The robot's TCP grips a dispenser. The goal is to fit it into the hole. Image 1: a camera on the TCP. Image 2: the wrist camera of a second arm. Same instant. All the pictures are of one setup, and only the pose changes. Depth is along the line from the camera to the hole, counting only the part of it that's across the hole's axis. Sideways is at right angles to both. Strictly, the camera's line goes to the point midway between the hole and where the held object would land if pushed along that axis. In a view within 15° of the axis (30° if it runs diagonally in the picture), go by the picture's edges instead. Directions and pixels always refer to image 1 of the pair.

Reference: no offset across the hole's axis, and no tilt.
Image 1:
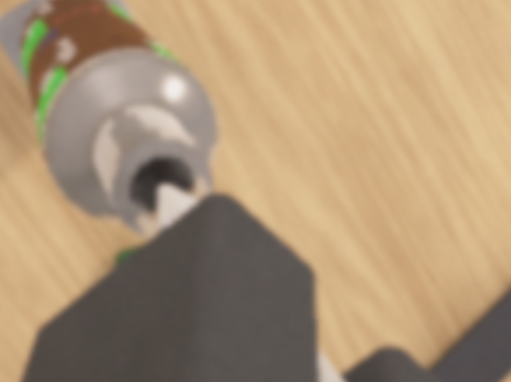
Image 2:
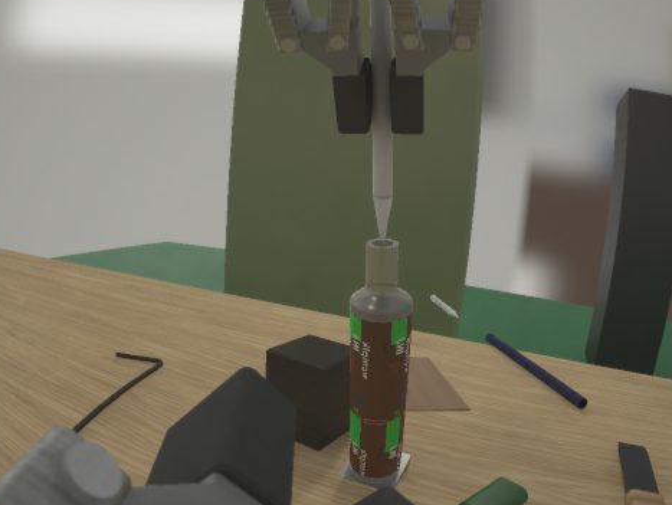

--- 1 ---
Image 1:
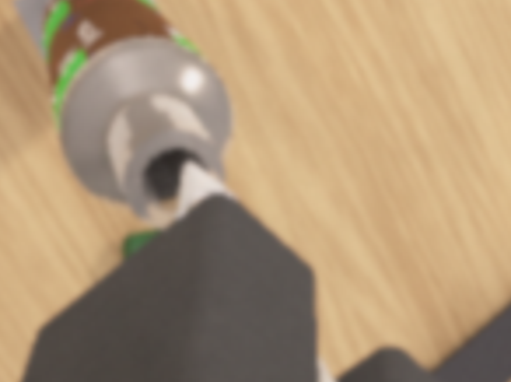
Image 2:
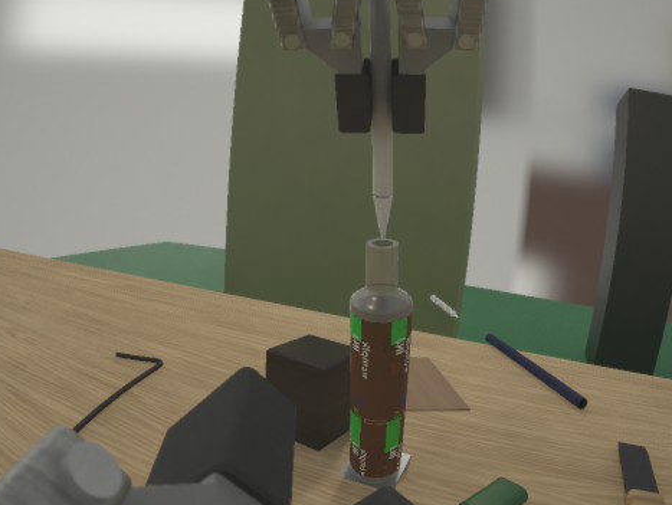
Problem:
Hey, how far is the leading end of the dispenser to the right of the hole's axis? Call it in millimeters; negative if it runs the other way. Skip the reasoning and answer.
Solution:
+2.1

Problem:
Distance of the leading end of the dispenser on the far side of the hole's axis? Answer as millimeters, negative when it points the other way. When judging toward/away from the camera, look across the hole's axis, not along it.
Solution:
-0.7
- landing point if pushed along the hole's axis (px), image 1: (188, 166)
